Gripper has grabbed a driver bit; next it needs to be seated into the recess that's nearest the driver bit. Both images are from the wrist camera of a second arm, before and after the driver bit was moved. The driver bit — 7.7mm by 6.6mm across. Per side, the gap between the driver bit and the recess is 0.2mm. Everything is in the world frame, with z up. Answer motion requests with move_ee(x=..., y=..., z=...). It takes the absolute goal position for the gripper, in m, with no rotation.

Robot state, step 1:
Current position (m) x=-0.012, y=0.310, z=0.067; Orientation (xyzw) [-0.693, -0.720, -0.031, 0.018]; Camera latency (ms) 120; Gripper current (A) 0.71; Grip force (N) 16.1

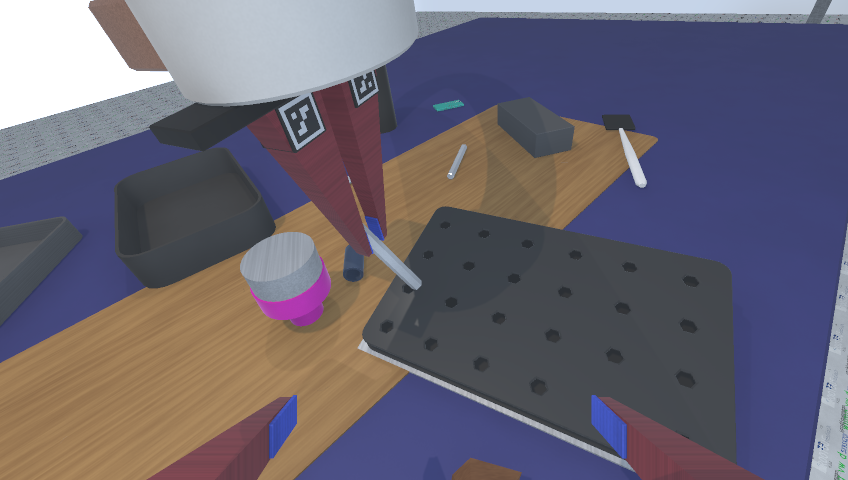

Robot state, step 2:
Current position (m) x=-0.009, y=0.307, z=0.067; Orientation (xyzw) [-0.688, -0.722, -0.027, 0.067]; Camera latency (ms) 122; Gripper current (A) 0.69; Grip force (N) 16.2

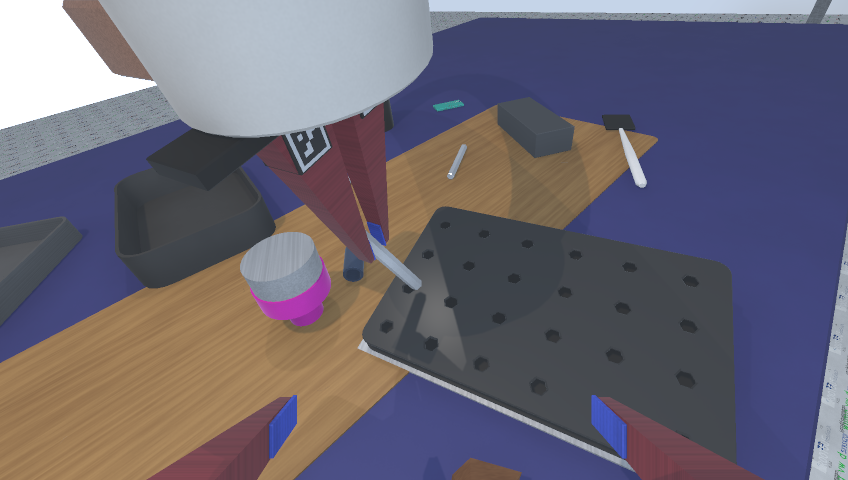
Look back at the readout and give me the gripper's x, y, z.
x=-0.009, y=0.307, z=0.067
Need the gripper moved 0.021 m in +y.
move_ee(x=-0.009, y=0.328, z=0.067)
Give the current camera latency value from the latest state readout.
122 ms
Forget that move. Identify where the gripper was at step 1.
x=-0.012, y=0.310, z=0.067
